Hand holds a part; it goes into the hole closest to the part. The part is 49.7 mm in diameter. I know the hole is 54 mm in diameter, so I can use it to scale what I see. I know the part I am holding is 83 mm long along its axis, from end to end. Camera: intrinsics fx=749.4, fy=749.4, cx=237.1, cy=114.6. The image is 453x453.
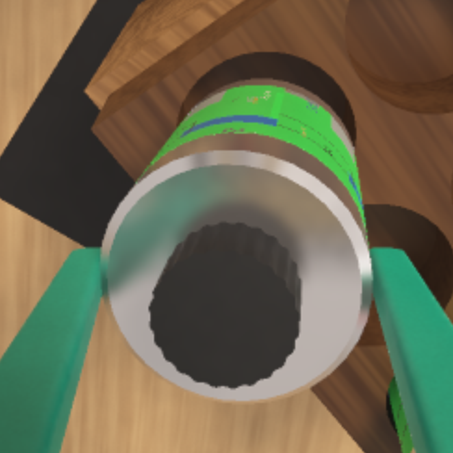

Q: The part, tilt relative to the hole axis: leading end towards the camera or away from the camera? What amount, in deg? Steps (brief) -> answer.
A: Leading end at (263, 167)
50 mm back along its center line: (244, 240)
If it were straight, that would be at (265, 271)
The difference has a component of 29.5 px towards the camera
At about 4.18 px/mm, that's 29.5 / 4.18 = 7.1 mm
Its tail end leans asin(7.1 / 50) = 8° that way, so its leading end points away from the camera
Answer: away, 8°
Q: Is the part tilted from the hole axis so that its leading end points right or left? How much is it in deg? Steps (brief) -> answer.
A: Leading end at (263, 167)
50 mm back along its center line: (244, 240)
If it were straight, that would be at (265, 271)
The difference has a component of 20.6 px left
At about 4.85 px/mm, that's 20.6 / 4.85 = 4.2 mm
Its tail end leans asin(4.2 / 50) = 5° that way, so its leading end points right
Answer: right, 5°
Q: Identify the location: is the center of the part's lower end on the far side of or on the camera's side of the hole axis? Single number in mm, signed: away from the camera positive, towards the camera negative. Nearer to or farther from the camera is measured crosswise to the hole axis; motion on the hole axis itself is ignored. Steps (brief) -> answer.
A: Leading end at (263, 167), hole at (265, 138)
Gap along the axis ≈ 23.2 mm
Pushed straight in, it lands at (262, 134)
Its miss has a component of 3.9 px towards the camera
Scale that way ≈ 3.08 px/mm
Offset = 3.9 / 3.08 = 1.3 mm
Answer: -1.3
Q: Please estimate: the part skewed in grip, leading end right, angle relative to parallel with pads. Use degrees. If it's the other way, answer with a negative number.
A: 6
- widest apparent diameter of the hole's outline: 180 px
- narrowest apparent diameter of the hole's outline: 165 px
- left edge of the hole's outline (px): (176, 141)
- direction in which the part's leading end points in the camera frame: [0.11, -0.23, 0.97]
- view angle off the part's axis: 18°
